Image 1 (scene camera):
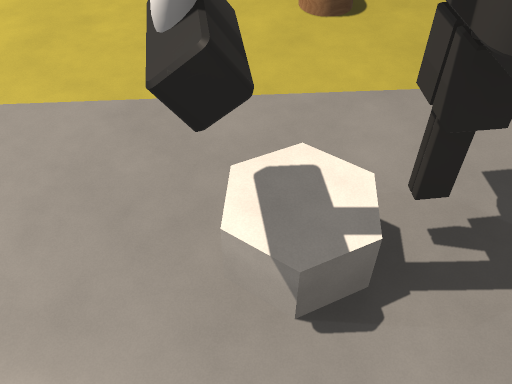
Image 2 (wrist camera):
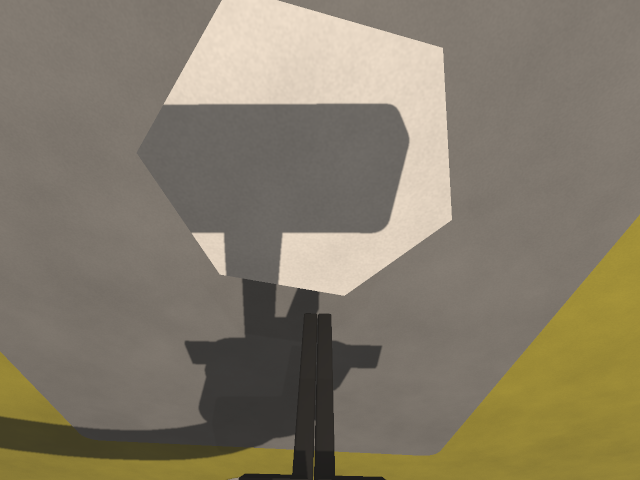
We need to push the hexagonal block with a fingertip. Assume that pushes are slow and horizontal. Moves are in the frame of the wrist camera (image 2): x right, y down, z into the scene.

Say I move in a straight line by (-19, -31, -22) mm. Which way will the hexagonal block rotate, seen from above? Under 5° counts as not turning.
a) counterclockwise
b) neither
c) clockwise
c

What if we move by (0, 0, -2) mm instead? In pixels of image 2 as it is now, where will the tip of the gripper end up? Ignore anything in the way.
(317, 328)

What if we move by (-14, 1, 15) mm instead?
(283, 317)

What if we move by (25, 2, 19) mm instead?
(374, 318)

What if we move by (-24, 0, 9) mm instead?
(258, 320)

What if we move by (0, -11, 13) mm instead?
(317, 290)
